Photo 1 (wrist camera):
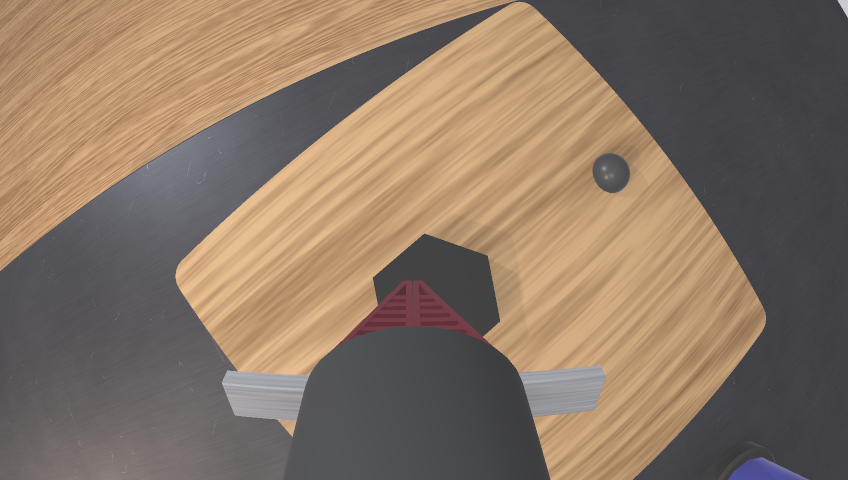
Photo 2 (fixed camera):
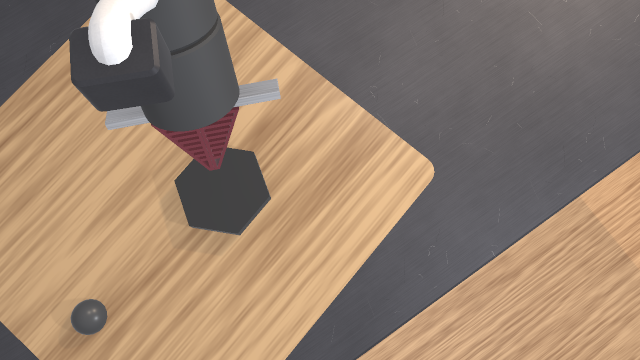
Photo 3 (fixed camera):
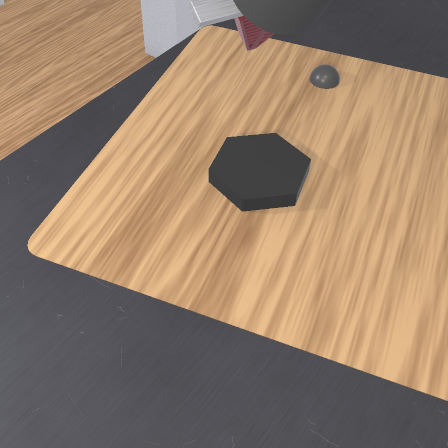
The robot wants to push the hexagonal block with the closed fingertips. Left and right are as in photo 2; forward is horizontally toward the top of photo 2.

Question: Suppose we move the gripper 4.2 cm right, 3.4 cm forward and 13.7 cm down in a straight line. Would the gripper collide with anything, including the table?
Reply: Yes.
